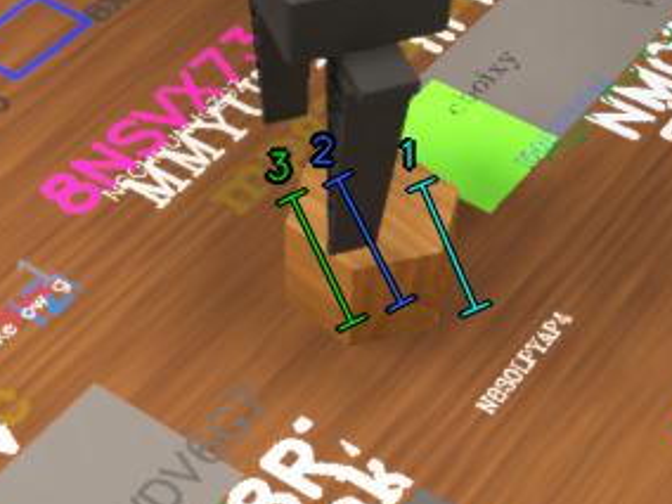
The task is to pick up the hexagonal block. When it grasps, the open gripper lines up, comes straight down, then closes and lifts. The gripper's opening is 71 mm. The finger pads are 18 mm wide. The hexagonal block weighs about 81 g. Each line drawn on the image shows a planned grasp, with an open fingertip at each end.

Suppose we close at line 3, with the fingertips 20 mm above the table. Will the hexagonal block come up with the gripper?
Yes
